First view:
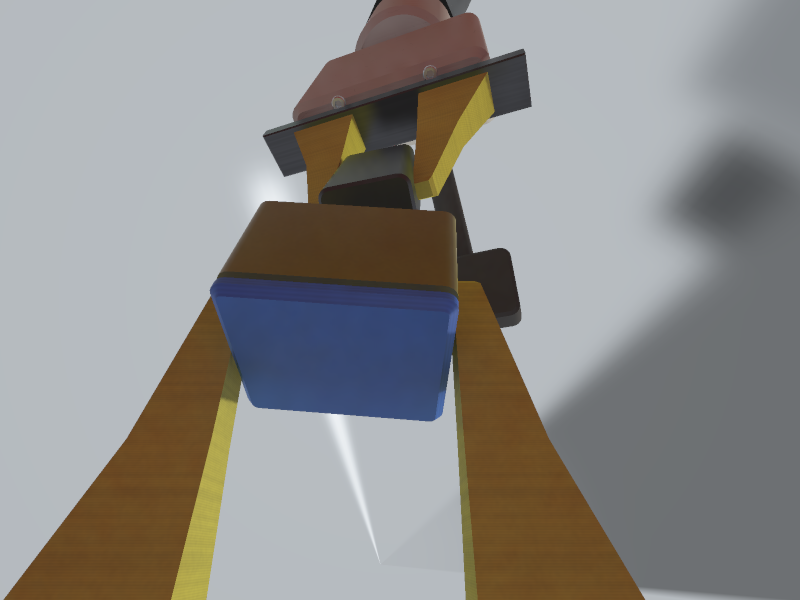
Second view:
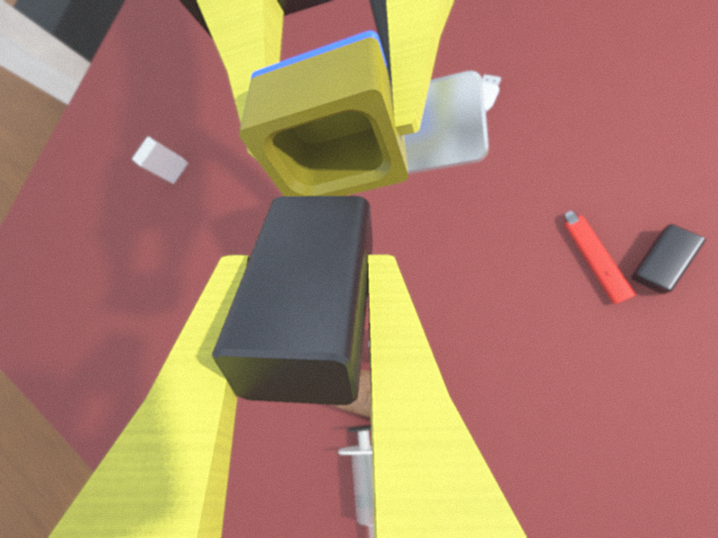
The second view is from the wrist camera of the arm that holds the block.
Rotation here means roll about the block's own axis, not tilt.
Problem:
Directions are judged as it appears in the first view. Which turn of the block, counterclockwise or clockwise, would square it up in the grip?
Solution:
Counterclockwise
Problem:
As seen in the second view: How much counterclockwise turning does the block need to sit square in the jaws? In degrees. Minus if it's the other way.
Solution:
-5
